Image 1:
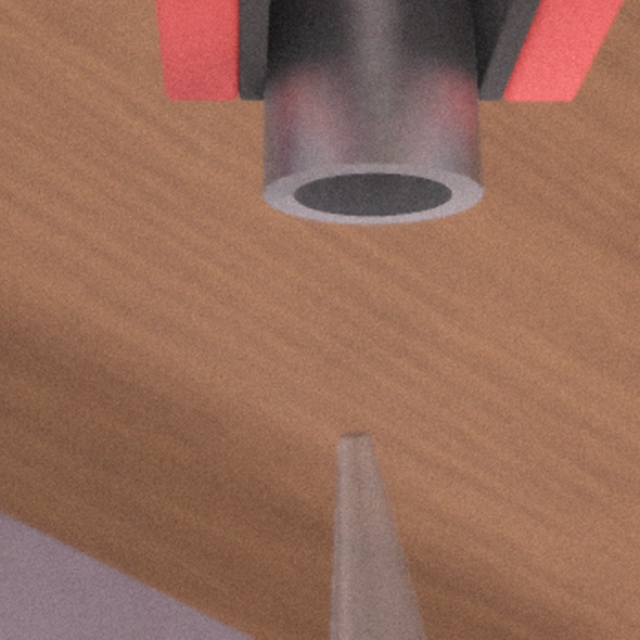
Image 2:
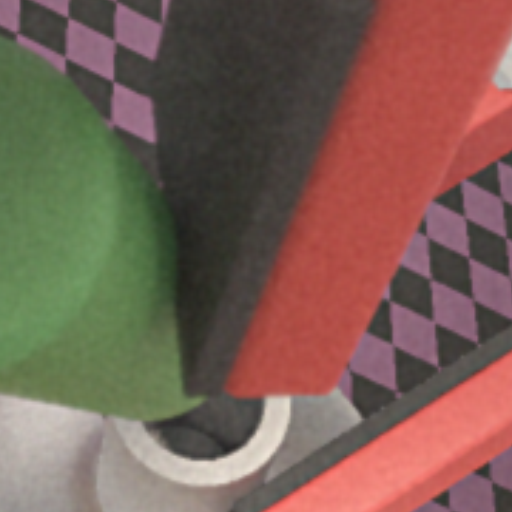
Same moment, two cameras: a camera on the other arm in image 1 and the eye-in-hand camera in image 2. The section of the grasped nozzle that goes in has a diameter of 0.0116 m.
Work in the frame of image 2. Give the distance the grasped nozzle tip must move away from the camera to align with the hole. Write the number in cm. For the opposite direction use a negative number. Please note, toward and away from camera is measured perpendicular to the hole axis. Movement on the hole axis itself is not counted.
0.12

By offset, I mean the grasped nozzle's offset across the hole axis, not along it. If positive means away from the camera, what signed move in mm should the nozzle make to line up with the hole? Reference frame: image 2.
+1.2 mm

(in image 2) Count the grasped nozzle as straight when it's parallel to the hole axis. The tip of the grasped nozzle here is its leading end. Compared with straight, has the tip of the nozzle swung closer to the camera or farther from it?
farther

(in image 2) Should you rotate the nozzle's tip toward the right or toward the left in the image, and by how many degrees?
Toward the left, 5°

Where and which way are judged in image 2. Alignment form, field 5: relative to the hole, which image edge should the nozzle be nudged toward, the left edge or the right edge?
Right edge

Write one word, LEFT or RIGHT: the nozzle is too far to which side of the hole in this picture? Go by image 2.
LEFT
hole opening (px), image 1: (372, 195)
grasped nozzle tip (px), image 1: (354, 434)
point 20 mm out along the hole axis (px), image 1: (379, 472)
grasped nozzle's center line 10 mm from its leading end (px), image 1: (371, 576)
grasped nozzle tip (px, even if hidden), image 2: (180, 343)
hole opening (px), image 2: (200, 399)
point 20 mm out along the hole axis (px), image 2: (220, 328)
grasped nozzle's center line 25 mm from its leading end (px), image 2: (149, 325)
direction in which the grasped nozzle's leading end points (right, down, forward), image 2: [0.25, 0.10, 0.96]
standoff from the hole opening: 1.71 cm
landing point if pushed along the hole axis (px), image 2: (166, 402)
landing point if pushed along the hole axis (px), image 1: (350, 205)
